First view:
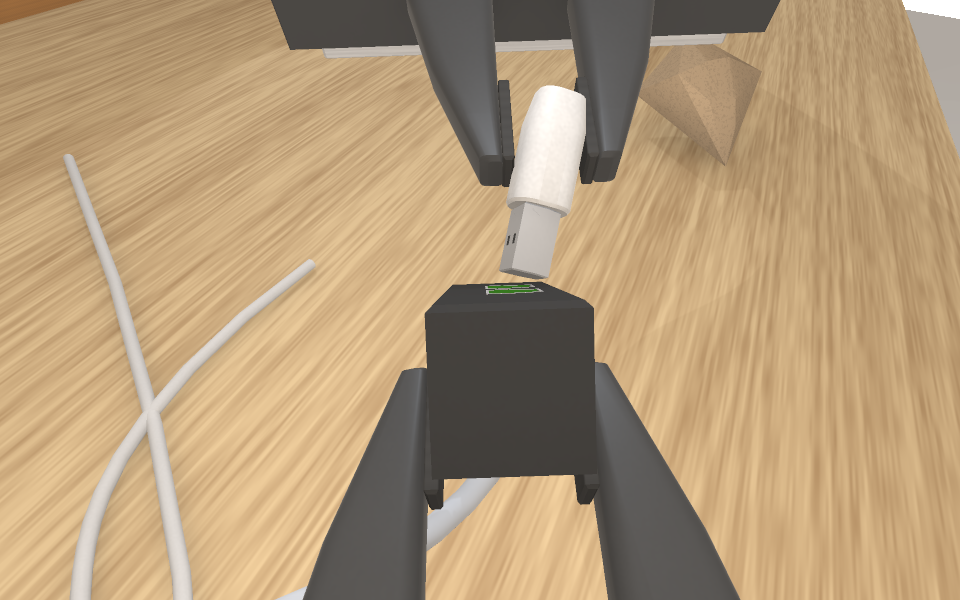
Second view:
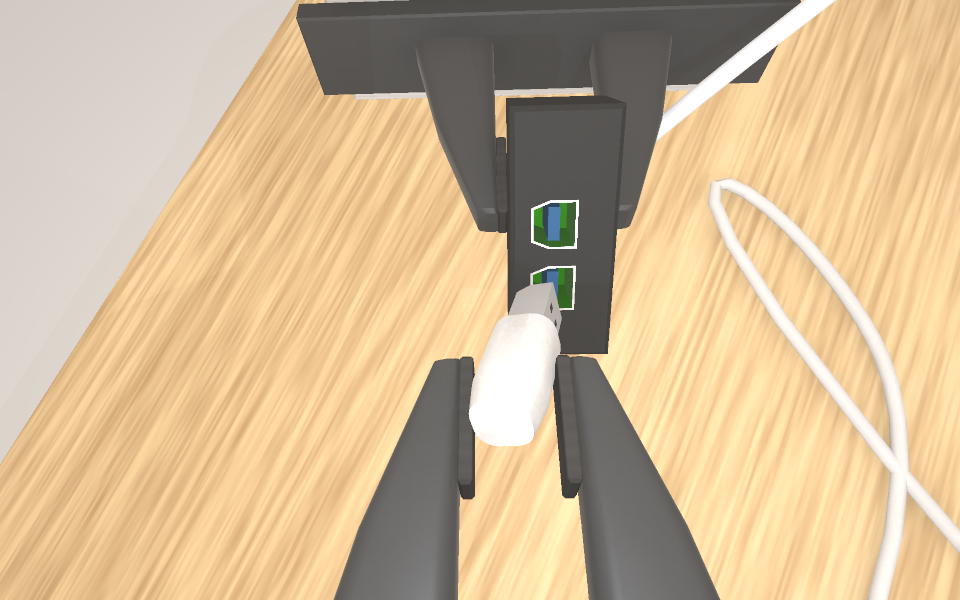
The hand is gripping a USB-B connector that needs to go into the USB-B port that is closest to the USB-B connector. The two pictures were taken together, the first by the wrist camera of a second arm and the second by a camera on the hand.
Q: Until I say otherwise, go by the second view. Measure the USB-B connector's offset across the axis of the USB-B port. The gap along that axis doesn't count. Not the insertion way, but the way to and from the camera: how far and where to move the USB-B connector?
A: 1.2 mm closer to the camera
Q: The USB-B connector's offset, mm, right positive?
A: -3.1 mm
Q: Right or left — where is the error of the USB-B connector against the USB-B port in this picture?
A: Left
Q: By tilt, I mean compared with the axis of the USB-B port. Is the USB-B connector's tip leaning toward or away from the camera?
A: It's leaning toward the camera.
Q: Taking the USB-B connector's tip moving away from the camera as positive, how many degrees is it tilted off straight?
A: -4°
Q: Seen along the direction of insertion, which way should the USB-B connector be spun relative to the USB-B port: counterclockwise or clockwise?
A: It should be spun clockwise.
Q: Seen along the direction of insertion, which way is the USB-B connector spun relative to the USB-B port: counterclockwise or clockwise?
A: It's spun counterclockwise.
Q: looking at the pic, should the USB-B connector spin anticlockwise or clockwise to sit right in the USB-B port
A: clockwise
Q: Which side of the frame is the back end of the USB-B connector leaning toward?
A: Left
